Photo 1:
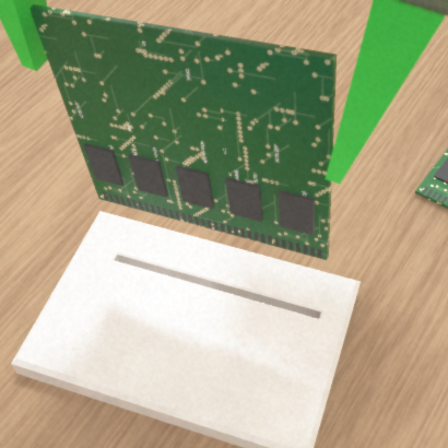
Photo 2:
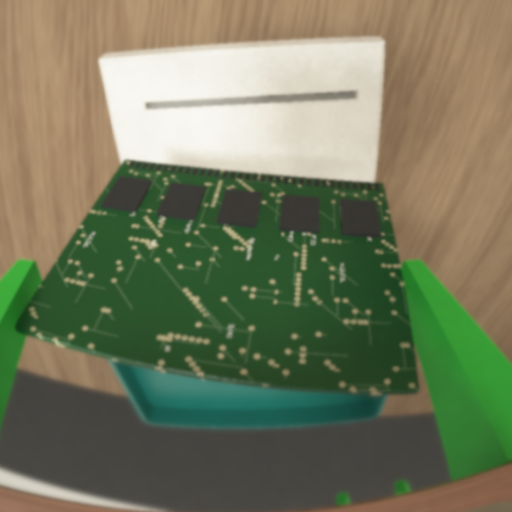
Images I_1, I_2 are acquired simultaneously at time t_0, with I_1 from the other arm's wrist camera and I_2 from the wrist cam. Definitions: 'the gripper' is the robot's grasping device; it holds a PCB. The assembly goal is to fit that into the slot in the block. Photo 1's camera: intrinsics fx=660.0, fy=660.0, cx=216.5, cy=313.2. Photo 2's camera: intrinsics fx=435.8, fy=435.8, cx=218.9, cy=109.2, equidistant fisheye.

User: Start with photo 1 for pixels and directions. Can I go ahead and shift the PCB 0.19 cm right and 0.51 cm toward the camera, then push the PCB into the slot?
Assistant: No. That move goes the wrong way. Swing the PCB's back end 6 degrees right and 2 degrees toward the camera, pivoting on its leading end. Roll it 5 degrees counterclockwise, as seen from its back end. Move the PCB 0.19 cm right and 0.51 cm away from the camera. Then guide it straight in.
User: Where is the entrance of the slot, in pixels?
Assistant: (214, 284)
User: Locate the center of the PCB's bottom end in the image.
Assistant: (207, 226)
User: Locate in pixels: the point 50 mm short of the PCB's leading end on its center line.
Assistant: (178, 73)
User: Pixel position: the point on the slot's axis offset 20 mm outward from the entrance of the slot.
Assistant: (214, 246)
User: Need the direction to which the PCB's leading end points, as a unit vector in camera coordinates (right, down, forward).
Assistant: [0.11, 0.56, 0.82]
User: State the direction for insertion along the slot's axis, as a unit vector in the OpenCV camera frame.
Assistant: [0.01, 0.54, 0.84]
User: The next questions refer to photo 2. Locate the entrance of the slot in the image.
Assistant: (250, 101)
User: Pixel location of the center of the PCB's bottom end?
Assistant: (250, 174)
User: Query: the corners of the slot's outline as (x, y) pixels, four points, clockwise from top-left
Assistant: (145, 103), (356, 91), (356, 99), (146, 110)
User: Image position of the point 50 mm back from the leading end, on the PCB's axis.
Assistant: (215, 327)
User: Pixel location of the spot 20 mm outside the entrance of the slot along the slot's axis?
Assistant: (250, 128)
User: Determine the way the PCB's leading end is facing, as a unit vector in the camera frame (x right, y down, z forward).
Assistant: [0.18, -0.43, 0.89]
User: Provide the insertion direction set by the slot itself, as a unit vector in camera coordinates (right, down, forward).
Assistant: [0.07, -0.42, 0.90]
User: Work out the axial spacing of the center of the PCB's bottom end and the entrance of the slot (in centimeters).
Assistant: 3.58 cm
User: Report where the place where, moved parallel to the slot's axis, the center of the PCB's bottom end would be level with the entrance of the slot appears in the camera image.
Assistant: (251, 115)
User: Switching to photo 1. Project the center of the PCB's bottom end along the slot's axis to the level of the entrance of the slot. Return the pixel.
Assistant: (209, 297)
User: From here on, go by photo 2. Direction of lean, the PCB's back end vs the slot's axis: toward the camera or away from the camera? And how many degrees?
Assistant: away, 1 degree
